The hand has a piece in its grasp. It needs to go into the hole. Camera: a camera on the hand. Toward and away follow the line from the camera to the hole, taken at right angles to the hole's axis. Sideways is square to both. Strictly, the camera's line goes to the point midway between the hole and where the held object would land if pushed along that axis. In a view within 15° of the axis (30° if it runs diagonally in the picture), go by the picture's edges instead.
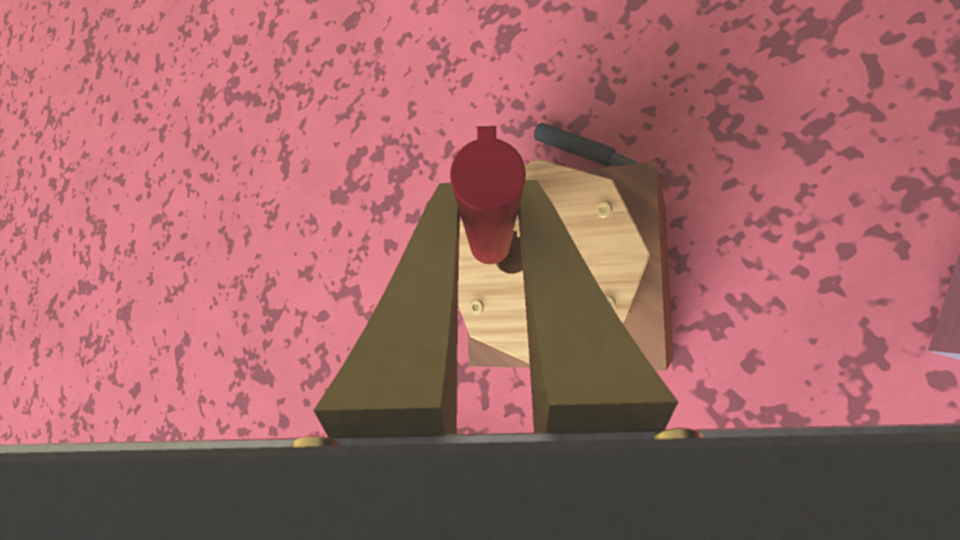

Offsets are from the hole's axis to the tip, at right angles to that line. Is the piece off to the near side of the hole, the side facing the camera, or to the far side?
far
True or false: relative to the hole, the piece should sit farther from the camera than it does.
False
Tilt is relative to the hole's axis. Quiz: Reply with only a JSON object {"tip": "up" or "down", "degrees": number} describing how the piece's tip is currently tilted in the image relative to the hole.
{"tip": "down", "degrees": 8}
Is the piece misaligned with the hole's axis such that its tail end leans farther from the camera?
no
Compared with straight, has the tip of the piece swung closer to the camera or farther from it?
farther
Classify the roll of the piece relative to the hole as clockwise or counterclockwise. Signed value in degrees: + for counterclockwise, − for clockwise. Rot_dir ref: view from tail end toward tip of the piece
1
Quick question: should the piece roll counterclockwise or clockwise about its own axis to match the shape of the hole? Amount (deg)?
clockwise, 1°
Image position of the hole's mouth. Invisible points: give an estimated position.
(512, 254)
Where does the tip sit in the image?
(489, 244)
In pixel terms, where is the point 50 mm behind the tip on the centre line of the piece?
(488, 200)
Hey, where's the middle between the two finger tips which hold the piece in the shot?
(488, 191)
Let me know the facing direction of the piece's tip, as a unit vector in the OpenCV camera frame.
[0.02, 0.11, 0.99]
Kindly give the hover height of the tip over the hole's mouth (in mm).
13.1 mm
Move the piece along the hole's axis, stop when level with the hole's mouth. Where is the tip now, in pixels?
(505, 251)
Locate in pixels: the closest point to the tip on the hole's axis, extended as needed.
(496, 248)
